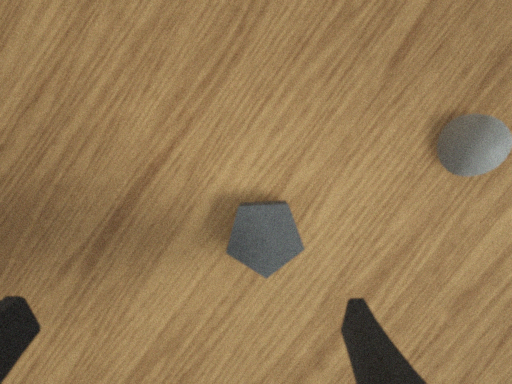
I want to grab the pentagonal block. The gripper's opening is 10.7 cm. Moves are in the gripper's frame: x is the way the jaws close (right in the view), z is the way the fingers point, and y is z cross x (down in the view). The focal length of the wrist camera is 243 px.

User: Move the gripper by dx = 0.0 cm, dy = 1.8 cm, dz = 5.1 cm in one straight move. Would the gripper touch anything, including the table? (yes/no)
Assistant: yes
